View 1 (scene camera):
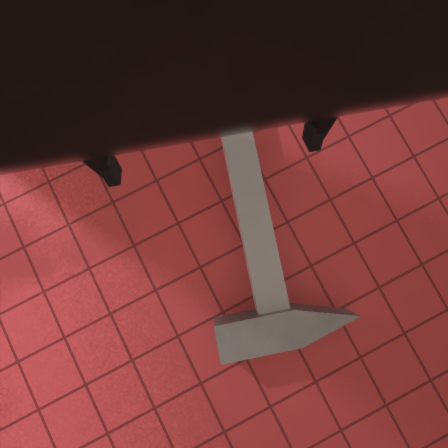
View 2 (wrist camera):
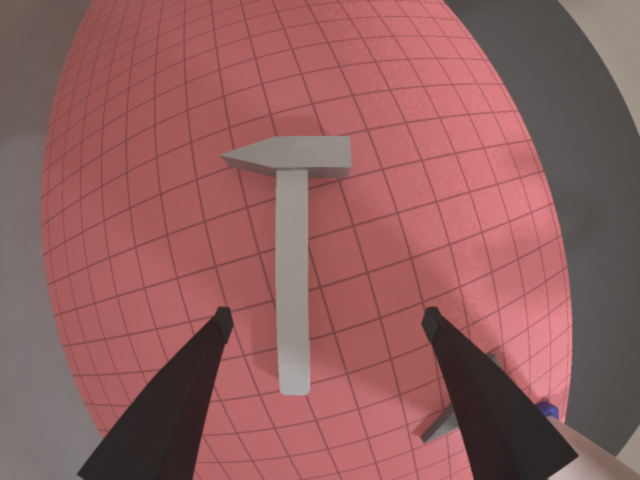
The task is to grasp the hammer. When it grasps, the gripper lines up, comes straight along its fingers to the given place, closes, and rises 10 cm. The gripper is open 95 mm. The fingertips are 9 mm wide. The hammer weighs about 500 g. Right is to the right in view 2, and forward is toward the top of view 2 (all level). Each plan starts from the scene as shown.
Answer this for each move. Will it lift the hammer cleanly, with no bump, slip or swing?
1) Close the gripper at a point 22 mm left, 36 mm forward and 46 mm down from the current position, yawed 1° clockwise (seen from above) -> No.
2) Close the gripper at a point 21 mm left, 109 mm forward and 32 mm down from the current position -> No.
